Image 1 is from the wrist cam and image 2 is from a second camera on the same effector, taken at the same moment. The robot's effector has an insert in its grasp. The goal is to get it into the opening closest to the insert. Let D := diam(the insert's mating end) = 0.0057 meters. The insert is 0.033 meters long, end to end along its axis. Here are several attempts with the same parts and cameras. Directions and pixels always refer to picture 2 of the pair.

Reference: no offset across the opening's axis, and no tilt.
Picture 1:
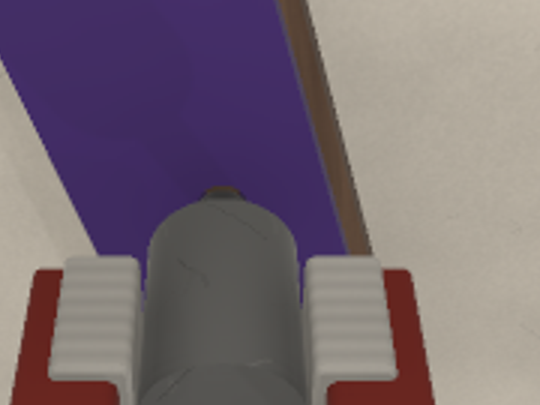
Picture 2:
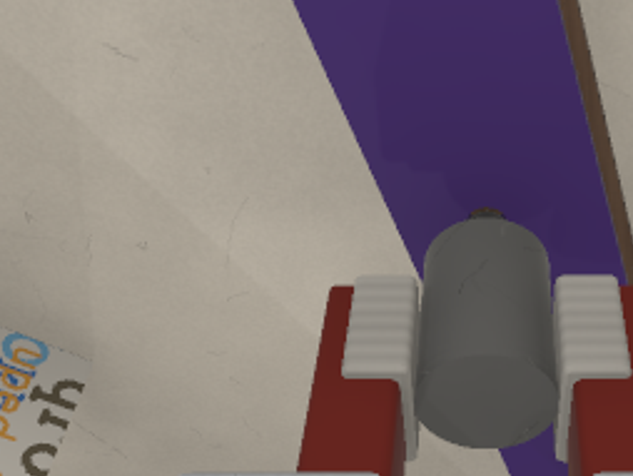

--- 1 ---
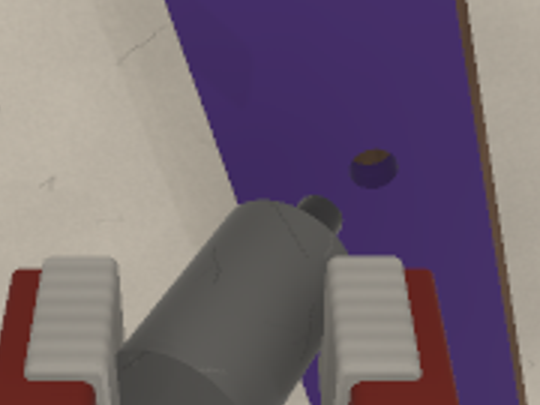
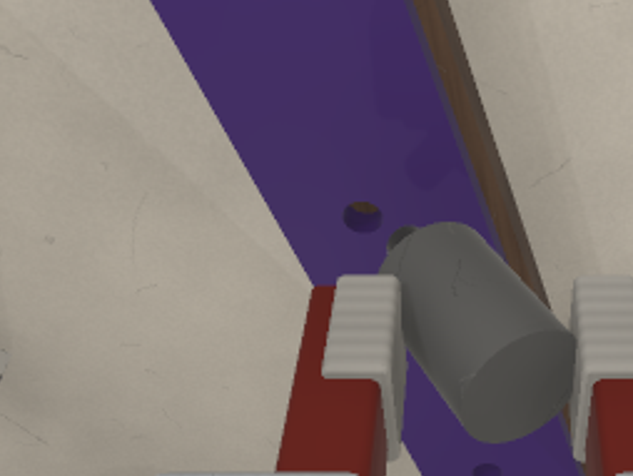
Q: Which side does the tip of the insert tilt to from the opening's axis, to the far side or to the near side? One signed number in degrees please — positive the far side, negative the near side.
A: 8.8
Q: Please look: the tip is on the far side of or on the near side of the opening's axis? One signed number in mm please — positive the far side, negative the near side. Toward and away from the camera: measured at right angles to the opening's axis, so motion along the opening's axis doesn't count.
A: -2.3
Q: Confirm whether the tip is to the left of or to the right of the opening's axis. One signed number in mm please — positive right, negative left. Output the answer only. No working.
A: 6.3
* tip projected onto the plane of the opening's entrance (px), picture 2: (407, 211)
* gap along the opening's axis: 7.1 mm

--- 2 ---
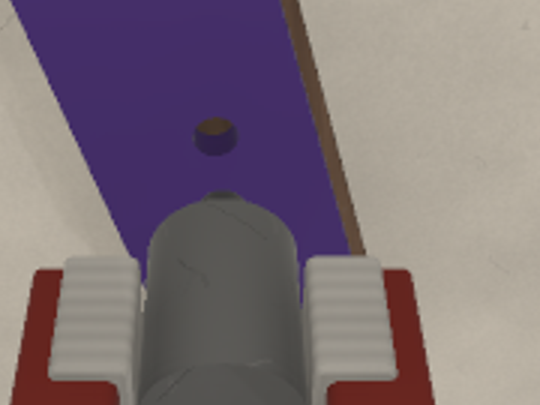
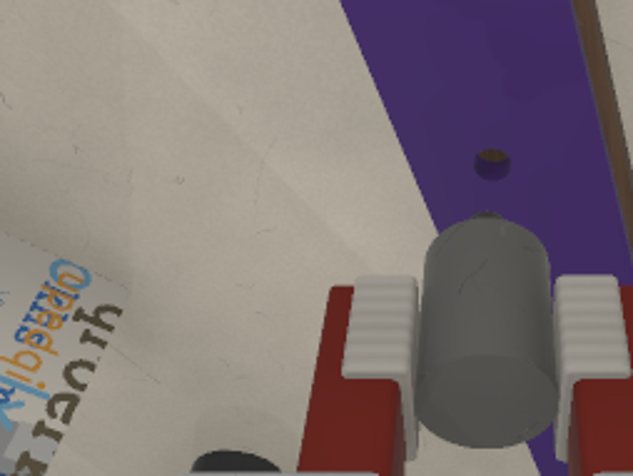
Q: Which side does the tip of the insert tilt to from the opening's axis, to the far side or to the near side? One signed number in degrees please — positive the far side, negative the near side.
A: 1.5
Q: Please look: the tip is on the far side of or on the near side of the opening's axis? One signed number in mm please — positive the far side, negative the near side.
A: -0.1
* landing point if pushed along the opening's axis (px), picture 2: (492, 164)
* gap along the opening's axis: 14.7 mm

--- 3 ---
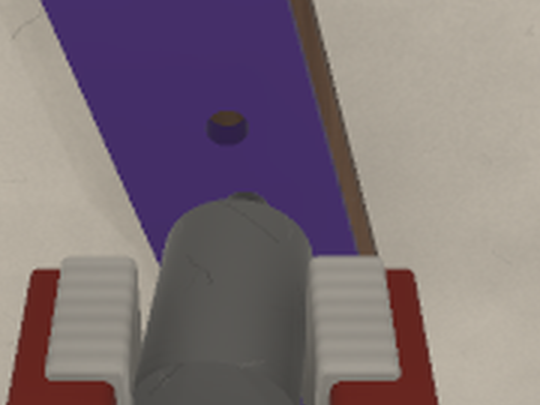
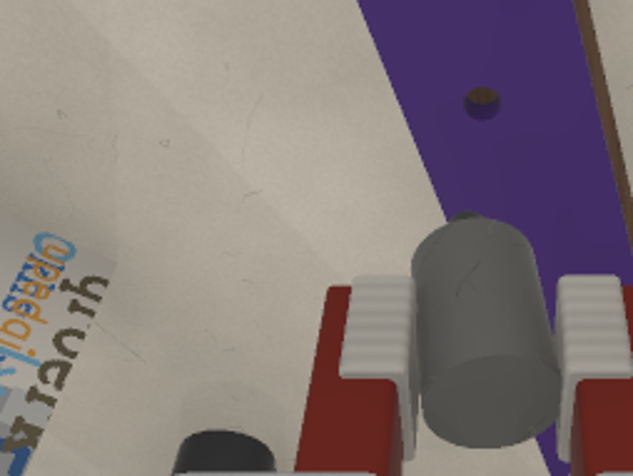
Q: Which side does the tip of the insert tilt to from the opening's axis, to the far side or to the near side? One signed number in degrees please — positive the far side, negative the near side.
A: -0.3
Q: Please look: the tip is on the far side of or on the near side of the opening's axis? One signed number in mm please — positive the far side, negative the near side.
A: 5.2
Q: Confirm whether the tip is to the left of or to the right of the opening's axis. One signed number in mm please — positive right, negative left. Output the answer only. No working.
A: -2.0
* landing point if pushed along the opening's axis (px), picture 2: (468, 132)
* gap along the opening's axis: 23.9 mm

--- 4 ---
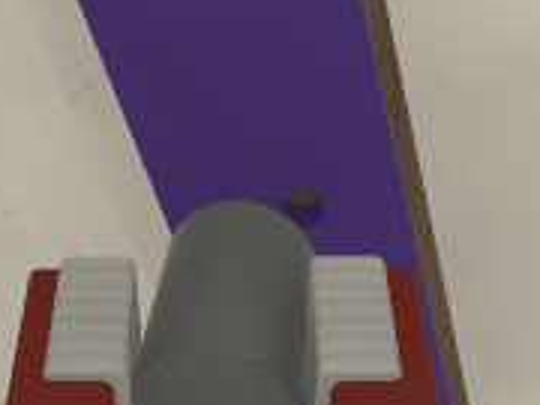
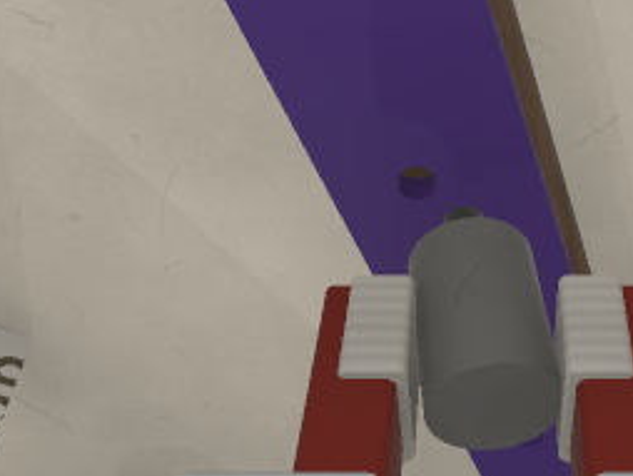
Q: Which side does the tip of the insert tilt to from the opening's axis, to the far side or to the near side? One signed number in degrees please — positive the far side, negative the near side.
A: -1.3
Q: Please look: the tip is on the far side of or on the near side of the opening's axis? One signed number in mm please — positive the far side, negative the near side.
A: 2.4
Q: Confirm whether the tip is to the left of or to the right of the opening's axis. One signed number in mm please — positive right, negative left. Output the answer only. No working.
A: 6.3
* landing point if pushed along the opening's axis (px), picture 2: (461, 195)
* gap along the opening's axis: 5.5 mm
